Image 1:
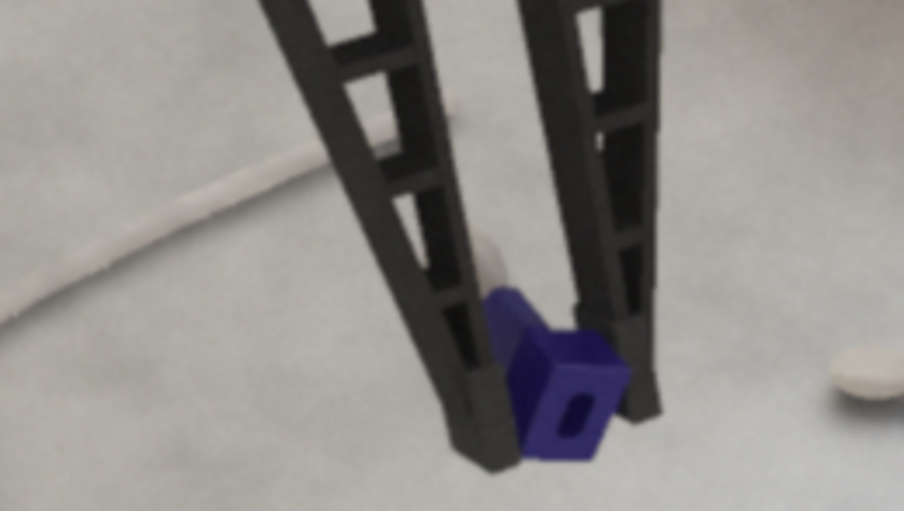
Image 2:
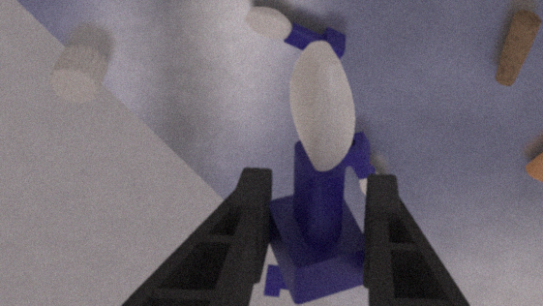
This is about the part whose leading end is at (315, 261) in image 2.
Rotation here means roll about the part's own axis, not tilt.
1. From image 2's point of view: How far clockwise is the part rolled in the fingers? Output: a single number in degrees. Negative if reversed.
-24
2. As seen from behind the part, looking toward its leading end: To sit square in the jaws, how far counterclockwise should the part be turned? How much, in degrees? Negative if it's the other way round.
-24
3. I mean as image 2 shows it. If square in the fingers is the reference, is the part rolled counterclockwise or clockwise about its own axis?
counterclockwise
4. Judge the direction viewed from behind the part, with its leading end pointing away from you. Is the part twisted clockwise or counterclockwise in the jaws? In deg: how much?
counterclockwise, 24°
